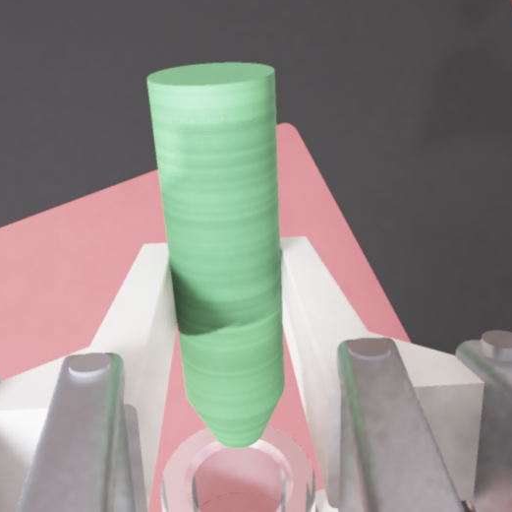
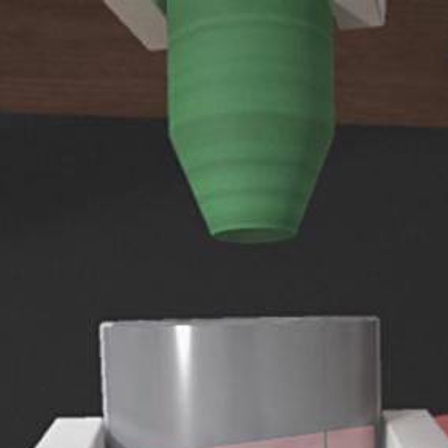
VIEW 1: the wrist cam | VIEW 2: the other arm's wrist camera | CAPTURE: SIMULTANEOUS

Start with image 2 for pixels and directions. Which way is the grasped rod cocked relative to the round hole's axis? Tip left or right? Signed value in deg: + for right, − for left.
0
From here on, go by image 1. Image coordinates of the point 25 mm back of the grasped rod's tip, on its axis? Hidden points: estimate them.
(231, 332)
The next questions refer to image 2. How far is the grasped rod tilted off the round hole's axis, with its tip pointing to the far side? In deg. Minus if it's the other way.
-6
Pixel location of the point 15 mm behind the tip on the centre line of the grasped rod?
(251, 113)
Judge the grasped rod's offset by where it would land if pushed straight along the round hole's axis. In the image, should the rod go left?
Yes
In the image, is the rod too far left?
No
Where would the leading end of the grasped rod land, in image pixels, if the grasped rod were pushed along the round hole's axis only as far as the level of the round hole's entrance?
(255, 318)
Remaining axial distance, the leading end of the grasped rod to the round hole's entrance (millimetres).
10.3 mm
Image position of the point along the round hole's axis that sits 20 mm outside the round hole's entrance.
(236, 149)
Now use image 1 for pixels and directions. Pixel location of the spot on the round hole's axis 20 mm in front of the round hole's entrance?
(235, 414)
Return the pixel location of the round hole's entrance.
(238, 479)
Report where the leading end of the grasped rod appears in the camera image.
(238, 430)
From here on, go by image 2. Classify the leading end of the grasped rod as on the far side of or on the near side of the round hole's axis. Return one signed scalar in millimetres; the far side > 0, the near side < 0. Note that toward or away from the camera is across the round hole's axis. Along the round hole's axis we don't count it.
4.0
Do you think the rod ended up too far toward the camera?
No
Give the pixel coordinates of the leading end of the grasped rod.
(253, 235)
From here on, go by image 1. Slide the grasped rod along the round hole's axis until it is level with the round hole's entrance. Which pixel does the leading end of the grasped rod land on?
(240, 462)
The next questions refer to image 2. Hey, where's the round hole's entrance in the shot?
(240, 319)
